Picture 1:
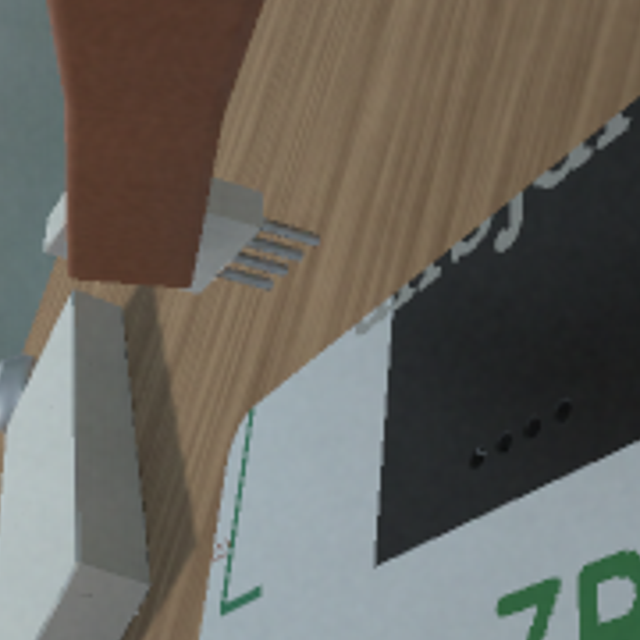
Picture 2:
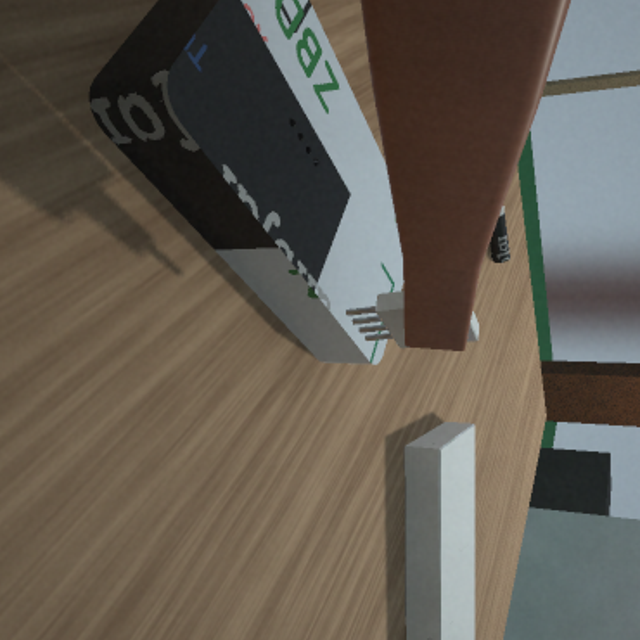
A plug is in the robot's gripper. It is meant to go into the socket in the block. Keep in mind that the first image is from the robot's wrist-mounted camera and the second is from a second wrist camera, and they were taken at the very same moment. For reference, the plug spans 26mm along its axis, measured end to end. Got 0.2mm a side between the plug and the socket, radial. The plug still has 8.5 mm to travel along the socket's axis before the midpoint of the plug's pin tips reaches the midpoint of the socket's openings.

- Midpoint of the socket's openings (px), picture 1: (517, 435)
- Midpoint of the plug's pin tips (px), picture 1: (293, 263)
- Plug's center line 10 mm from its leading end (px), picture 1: (210, 239)
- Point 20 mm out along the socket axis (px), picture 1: (293, 348)
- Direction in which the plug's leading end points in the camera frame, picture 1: [0.91, 0.26, 0.32]
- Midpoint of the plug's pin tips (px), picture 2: (356, 325)
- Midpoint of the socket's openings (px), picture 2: (304, 143)
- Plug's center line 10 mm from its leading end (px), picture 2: (399, 321)
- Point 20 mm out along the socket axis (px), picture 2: (390, 134)
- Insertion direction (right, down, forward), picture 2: [-0.95, -0.01, 0.30]
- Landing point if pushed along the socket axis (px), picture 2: (323, 325)
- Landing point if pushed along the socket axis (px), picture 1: (360, 290)
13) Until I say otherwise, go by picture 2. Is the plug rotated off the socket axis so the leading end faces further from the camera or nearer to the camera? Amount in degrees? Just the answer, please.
Nearer, 5.0°
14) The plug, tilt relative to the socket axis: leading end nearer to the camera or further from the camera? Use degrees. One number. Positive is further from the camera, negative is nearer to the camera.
-5.0
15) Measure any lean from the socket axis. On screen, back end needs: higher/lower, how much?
Lower, 5.6°
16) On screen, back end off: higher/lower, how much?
Higher, 5.6°
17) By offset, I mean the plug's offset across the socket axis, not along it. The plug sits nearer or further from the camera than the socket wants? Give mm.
Further, 0.9 mm.
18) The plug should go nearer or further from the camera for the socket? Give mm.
Nearer, 0.9 mm.
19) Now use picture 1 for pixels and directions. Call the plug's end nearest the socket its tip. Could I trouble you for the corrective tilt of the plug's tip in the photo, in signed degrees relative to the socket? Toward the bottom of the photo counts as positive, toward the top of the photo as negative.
+6.0°
